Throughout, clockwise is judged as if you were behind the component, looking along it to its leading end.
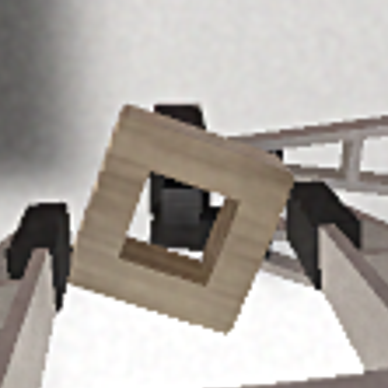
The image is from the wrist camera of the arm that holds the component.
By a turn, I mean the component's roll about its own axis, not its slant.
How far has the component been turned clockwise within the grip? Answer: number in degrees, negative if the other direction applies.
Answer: 24
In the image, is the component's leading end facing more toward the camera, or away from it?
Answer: away
